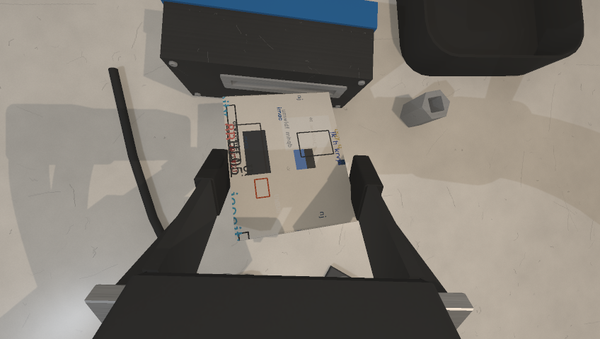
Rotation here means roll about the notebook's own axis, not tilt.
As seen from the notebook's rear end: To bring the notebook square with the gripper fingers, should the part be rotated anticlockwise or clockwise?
Anticlockwise
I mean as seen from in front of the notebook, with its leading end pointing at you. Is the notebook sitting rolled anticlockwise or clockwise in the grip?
Anticlockwise
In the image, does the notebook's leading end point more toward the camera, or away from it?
Away
